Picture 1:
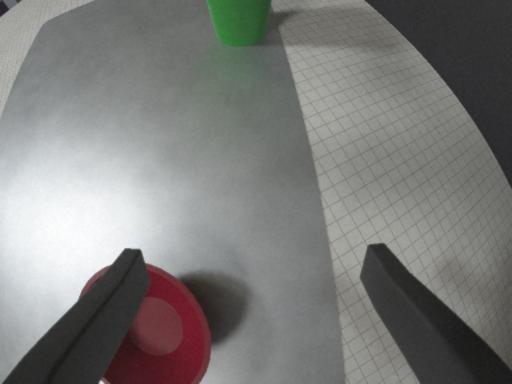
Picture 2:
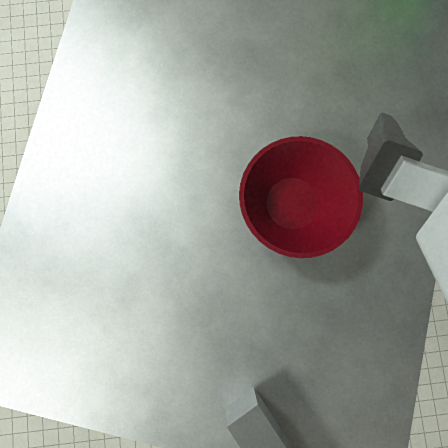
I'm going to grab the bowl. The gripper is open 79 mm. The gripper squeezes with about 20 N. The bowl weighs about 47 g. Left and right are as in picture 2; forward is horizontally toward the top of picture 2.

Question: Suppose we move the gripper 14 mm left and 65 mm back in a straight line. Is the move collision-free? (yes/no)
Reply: yes
